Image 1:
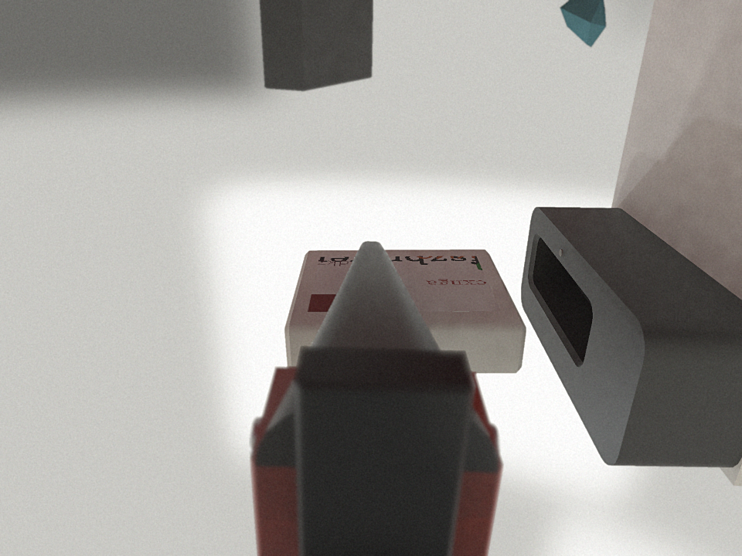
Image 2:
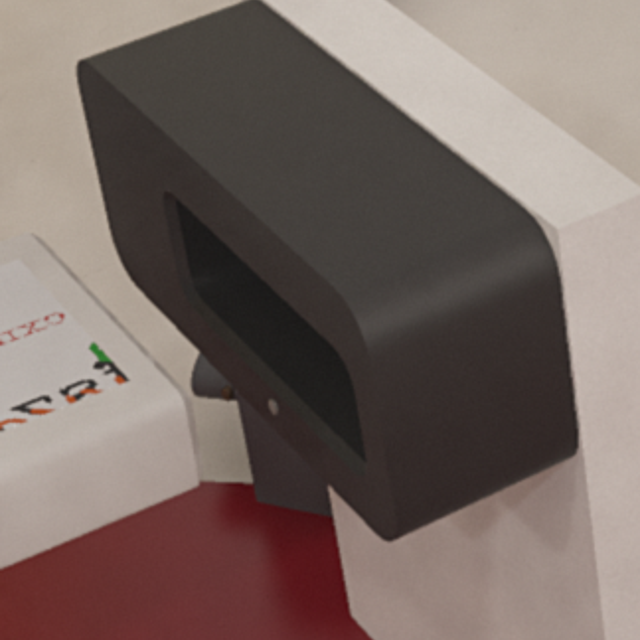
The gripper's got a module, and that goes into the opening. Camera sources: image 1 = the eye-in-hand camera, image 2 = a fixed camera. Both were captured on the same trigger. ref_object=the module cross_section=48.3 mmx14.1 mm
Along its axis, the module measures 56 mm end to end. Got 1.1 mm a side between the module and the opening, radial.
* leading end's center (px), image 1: (503, 303)
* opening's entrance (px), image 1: (554, 292)
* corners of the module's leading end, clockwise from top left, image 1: (489, 252), (527, 328), (521, 369), (486, 286)
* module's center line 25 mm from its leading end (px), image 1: (411, 304)
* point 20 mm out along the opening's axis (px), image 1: (484, 291)
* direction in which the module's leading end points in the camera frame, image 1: [1.00, -0.01, -0.01]
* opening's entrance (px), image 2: (260, 328)
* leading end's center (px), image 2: (118, 350)
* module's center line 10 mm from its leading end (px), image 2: (44, 379)
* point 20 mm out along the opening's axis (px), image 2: (115, 388)
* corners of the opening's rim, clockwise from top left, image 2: (163, 192), (346, 366), (364, 475), (185, 295)
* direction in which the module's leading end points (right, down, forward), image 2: [0.83, -0.33, 0.45]
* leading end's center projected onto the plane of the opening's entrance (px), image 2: (234, 302)
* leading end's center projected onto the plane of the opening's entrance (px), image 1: (562, 304)

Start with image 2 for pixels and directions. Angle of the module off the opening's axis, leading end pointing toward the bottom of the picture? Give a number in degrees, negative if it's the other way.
+1

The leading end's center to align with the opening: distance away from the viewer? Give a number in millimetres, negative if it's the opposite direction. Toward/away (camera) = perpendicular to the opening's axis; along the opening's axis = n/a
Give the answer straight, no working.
-5.9

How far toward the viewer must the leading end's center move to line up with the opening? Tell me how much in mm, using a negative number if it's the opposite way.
+5.9

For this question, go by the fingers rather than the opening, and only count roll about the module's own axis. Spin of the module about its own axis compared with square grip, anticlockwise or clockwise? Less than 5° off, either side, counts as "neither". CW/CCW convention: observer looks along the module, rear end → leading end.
neither

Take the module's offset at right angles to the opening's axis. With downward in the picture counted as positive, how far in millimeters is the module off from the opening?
-4.3 mm

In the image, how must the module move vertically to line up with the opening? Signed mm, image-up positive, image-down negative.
-4.3 mm

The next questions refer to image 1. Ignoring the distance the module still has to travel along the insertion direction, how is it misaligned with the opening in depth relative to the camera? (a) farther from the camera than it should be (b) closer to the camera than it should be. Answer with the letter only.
b

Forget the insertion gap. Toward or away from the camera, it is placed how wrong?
Too much toward the camera
